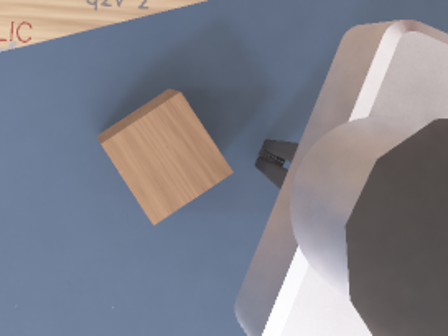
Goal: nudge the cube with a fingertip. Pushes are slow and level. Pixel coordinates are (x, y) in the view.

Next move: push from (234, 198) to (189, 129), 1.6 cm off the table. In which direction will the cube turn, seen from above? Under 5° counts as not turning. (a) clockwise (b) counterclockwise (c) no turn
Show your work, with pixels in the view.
In the view, it goes mostly up.
The center of mass is at (161, 153).
The push's line passes right of the center of mass.
Pushing up, right of the center of mass, turns it counterclockwise.
Answer: b
